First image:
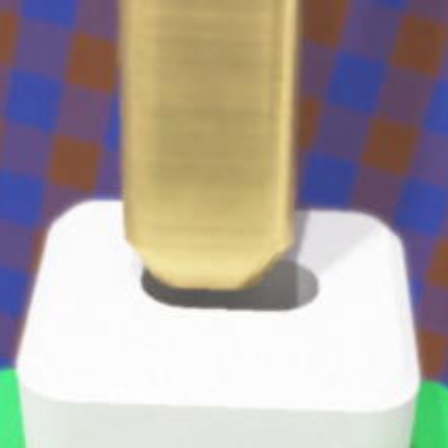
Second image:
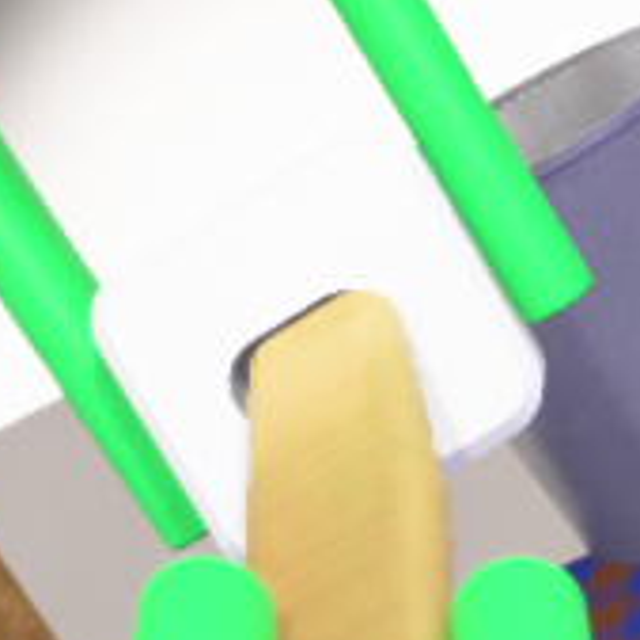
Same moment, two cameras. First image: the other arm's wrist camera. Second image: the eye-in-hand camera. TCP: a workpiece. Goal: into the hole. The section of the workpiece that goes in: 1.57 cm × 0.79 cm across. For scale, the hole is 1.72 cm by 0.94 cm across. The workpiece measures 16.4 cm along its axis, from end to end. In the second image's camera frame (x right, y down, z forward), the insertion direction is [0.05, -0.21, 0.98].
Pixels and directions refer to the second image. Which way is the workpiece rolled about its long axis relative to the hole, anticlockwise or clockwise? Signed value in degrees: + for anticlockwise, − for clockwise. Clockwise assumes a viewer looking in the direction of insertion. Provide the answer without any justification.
-0.4

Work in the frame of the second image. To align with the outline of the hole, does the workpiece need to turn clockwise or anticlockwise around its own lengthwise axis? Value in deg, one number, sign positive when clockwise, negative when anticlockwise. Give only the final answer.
-0.4

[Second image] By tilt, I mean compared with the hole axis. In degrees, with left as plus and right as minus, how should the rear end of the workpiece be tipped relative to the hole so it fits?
+7.0°

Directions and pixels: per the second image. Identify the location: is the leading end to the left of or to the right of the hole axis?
Right

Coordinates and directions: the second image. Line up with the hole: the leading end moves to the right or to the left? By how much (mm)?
1.5 mm left

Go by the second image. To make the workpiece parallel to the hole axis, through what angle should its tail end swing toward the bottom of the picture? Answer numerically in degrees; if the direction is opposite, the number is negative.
-11.4

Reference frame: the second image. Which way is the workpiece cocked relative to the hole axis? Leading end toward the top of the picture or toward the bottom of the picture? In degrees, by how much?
11.4° up

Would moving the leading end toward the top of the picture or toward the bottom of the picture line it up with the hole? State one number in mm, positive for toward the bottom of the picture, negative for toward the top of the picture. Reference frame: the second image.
1.7

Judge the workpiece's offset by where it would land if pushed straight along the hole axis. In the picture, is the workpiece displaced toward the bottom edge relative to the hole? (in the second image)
No

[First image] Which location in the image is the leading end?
(207, 280)

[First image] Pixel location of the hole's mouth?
(230, 283)

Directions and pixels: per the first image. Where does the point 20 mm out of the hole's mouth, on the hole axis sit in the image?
(235, 81)

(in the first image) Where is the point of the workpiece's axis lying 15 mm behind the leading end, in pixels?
(209, 118)

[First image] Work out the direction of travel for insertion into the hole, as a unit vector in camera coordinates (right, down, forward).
[-0.06, 0.74, 0.67]

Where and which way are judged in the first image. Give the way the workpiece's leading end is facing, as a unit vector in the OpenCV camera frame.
[-0.05, 0.87, 0.48]

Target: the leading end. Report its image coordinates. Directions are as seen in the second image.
(326, 343)

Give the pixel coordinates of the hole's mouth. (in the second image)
(311, 361)

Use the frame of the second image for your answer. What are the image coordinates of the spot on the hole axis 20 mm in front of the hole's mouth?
(286, 368)

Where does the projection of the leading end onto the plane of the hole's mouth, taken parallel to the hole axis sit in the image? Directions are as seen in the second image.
(327, 343)

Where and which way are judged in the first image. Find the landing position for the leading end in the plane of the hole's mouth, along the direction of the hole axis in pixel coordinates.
(207, 286)
